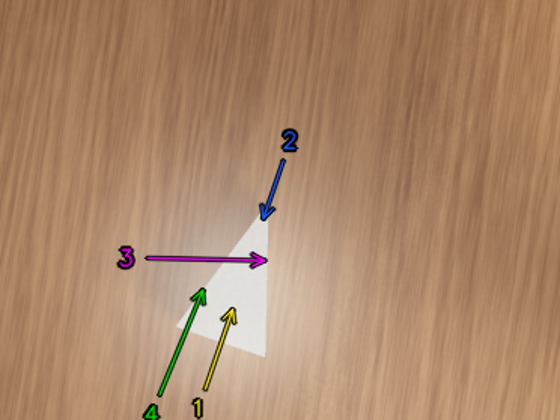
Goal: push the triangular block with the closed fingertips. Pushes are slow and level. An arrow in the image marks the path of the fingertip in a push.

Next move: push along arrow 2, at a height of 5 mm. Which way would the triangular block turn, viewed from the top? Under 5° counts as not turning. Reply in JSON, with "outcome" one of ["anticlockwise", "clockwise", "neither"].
{"outcome": "neither"}
